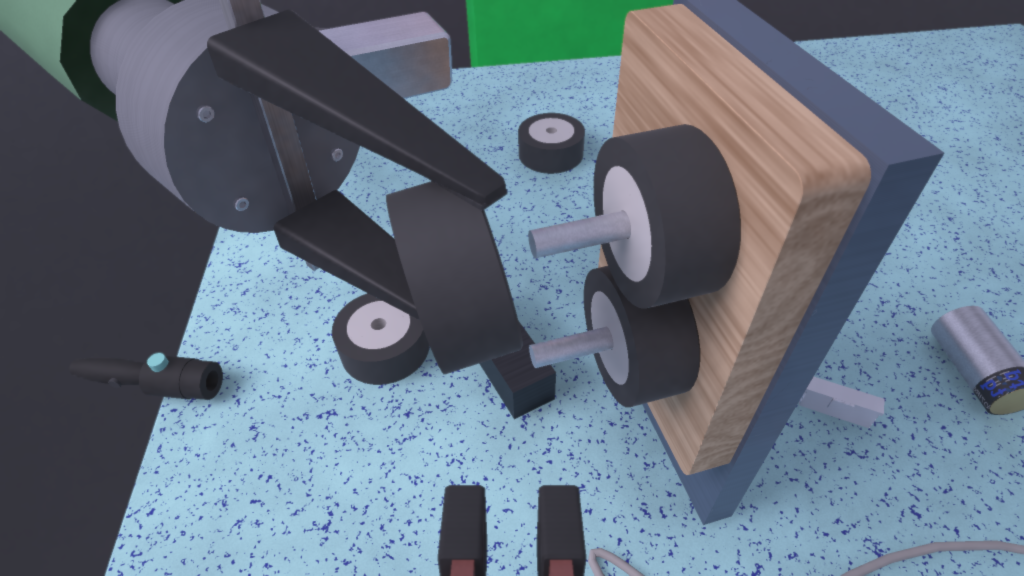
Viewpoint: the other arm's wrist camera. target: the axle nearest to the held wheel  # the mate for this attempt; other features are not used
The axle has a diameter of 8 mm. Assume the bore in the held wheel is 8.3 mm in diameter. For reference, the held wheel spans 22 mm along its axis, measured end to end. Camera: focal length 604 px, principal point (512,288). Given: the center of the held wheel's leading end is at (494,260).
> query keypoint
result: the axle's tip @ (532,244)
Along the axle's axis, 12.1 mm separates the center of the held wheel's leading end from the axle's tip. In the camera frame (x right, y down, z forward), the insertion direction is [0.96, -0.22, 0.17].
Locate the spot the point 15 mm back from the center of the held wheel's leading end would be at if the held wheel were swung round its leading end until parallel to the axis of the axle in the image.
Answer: (439,272)
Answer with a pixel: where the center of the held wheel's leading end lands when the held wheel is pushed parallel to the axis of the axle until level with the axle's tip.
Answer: (538,251)
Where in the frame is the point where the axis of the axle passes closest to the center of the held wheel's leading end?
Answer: (490,253)
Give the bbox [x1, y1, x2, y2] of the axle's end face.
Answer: [528, 230, 536, 258]
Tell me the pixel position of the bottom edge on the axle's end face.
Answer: (535,258)
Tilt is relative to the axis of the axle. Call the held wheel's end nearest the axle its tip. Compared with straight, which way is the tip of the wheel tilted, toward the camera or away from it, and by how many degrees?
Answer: Toward the camera, 5°
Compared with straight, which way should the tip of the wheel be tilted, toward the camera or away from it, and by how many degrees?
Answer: Away from the camera, 5°
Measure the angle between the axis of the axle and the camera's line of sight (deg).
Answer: 78
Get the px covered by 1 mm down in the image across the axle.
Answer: 3.6
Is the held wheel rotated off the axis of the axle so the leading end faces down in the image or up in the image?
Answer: up
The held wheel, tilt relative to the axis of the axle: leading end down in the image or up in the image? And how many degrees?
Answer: 5 degrees up
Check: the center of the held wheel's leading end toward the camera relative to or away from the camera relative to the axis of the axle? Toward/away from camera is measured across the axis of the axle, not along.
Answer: toward
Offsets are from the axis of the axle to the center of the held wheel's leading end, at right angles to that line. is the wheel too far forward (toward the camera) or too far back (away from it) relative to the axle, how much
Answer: too far forward, 5.4 mm
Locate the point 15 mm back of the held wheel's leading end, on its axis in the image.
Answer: (440,277)
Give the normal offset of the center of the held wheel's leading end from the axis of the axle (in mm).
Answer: 5.8
